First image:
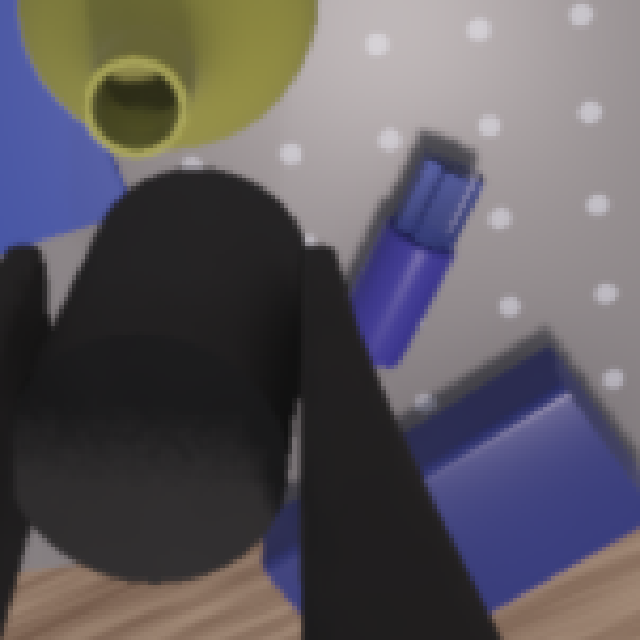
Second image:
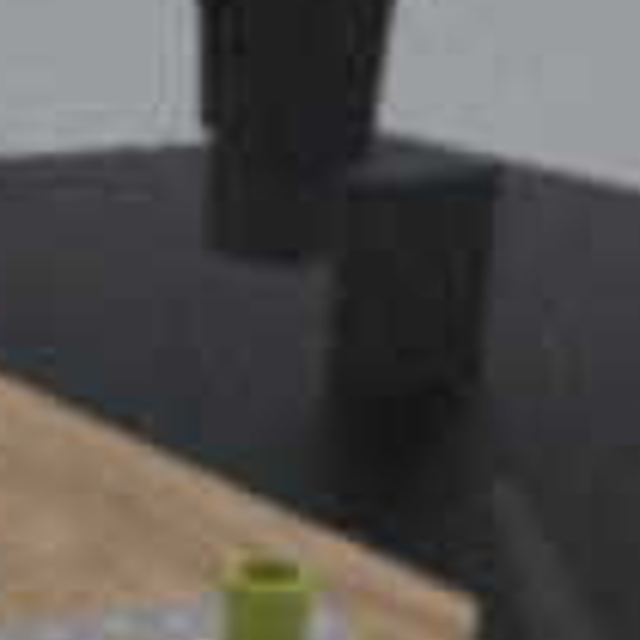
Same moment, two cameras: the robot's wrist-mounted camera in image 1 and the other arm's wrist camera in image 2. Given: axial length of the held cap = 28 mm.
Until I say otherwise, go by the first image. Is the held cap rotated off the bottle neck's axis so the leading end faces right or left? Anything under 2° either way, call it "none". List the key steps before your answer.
Leading end at (201, 270)
20 mm back along its center line: (164, 399)
If it were straight, that would be at (183, 400)
The difference has a component of 19.3 px left
At about 16.0 px/mm, that's 19.3 / 16.0 = 1.2 mm
Its back end leans asin(1.2 / 20) = 3° that way, so its leading end points right
Answer: Right
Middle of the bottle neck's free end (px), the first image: (135, 108)
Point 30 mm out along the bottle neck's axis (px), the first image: (100, 224)
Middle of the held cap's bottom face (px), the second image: (271, 247)
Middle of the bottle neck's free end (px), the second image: (270, 572)
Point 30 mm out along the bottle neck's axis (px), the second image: (285, 337)
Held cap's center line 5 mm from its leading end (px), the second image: (274, 206)
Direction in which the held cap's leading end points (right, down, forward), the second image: [-0.09, 0.93, 0.36]
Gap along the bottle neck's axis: 38.9 mm
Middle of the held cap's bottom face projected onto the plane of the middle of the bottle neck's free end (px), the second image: (252, 545)
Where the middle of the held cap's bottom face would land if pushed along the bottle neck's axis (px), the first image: (223, 108)
